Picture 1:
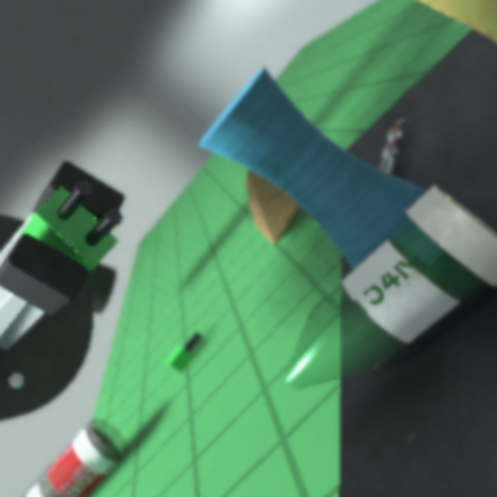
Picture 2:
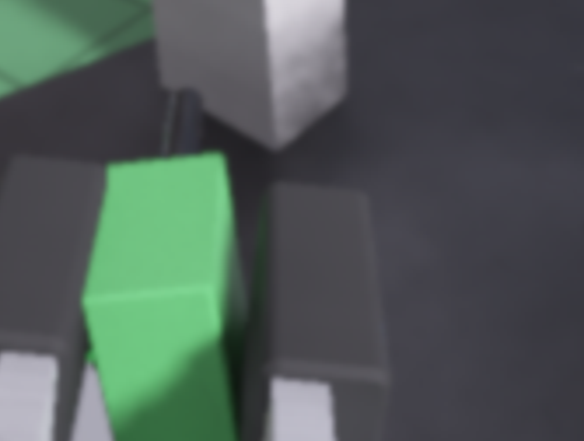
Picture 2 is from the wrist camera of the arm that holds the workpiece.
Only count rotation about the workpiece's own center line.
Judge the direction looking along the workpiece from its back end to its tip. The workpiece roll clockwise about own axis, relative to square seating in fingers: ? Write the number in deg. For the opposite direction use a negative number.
-14
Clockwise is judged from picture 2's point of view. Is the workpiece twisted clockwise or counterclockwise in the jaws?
counterclockwise
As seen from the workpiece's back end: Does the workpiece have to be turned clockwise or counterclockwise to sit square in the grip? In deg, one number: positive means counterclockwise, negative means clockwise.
-14
